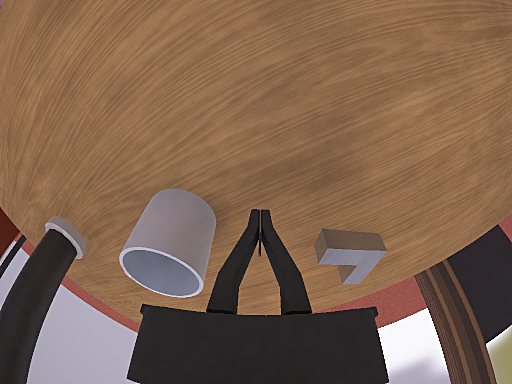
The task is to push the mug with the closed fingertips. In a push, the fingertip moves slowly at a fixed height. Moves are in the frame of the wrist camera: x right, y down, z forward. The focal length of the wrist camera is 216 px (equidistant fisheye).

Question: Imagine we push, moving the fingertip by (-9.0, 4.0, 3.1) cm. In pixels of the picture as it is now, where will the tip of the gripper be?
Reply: (167, 252)

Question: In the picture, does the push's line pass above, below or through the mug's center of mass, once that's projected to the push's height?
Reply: Through it

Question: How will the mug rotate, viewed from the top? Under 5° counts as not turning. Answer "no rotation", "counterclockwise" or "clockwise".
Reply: no rotation

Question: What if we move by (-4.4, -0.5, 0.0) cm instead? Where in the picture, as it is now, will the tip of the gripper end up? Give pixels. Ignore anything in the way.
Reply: (203, 210)

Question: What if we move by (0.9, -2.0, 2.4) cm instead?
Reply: (269, 191)

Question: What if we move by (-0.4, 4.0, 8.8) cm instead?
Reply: (255, 242)
